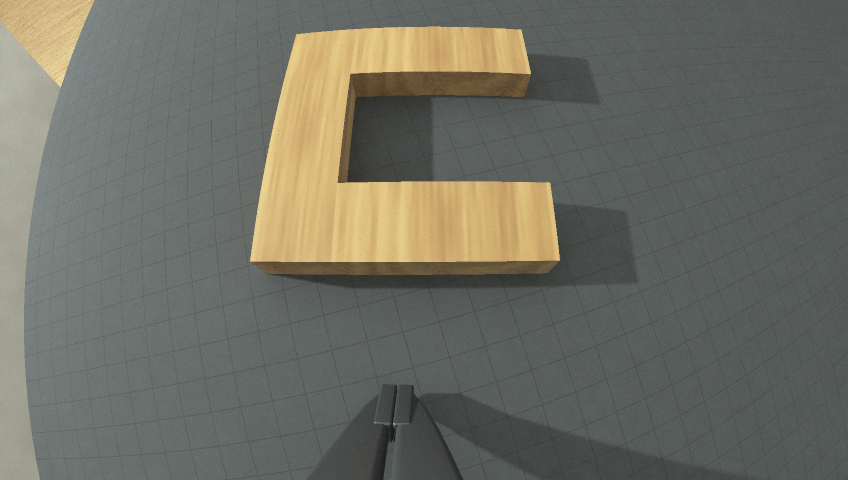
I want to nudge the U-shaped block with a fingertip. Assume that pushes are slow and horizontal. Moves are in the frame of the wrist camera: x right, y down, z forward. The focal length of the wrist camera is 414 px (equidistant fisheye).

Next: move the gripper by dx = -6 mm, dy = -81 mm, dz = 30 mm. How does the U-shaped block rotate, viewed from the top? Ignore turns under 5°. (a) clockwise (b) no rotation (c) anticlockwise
b
